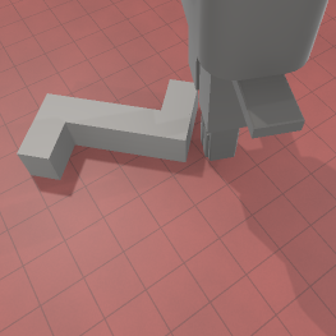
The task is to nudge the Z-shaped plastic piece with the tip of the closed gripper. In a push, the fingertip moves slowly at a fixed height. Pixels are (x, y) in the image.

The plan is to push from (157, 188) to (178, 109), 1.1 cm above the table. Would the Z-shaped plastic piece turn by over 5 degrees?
Yes
